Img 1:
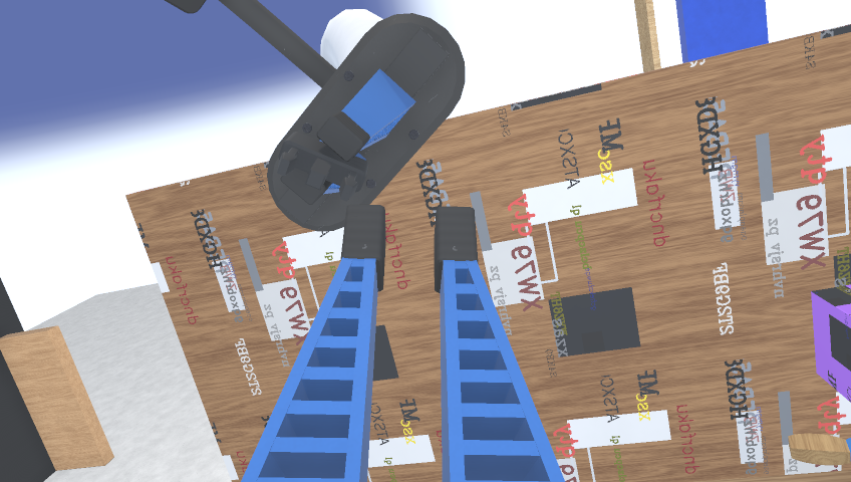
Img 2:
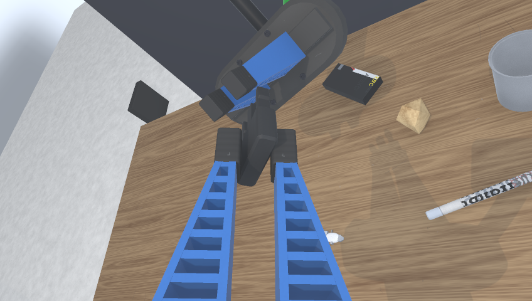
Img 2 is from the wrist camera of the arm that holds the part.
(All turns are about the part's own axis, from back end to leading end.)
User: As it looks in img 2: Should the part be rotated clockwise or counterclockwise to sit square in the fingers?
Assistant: Counterclockwise
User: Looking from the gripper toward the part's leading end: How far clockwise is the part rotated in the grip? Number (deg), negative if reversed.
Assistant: 17
